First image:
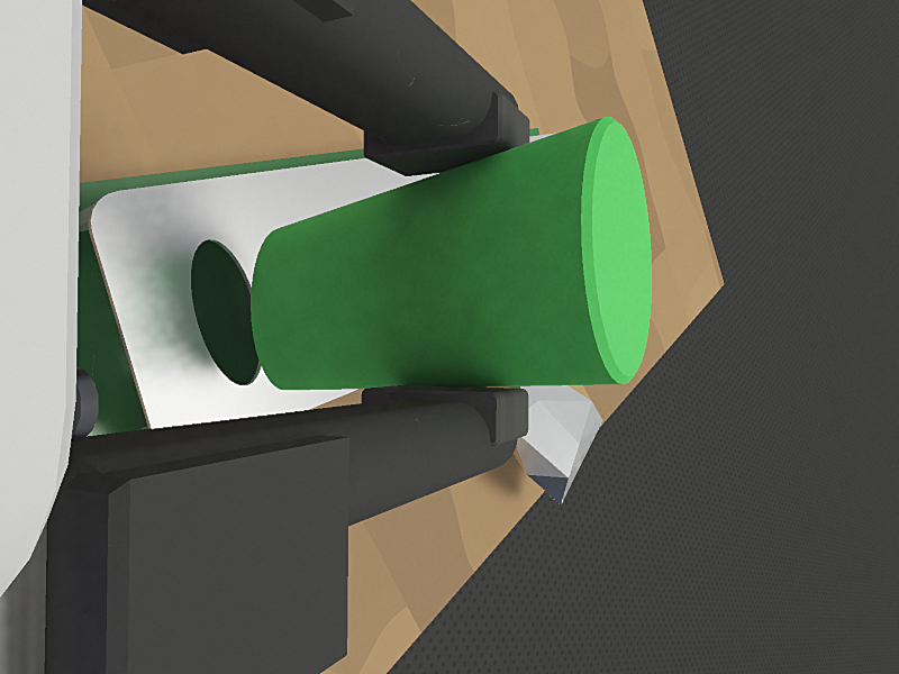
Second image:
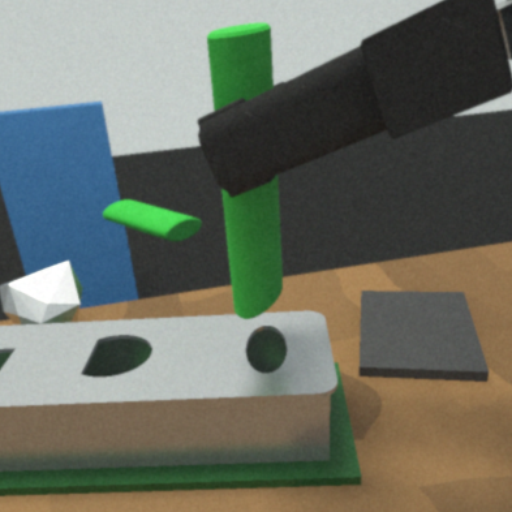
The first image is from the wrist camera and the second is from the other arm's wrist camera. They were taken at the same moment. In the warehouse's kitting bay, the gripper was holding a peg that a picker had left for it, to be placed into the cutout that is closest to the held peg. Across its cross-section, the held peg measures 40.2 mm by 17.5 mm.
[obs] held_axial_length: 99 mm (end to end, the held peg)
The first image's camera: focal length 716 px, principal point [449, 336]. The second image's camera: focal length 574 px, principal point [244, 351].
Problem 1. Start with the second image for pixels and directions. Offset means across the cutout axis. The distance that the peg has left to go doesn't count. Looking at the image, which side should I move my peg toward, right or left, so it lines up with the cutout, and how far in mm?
Right, 1.7 mm
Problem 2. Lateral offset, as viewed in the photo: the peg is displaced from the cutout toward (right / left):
Left
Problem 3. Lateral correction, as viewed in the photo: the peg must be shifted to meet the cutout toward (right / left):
Right
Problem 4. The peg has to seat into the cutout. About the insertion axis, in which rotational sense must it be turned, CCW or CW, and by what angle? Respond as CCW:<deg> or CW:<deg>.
CCW:17
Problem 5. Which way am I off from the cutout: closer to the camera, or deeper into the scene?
Deeper into the scene.
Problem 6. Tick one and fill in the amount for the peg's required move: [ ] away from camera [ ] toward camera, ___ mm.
Toward camera, 0.8 mm
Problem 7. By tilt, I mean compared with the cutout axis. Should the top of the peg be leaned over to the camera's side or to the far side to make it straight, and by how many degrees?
To the far side, 2 degrees.
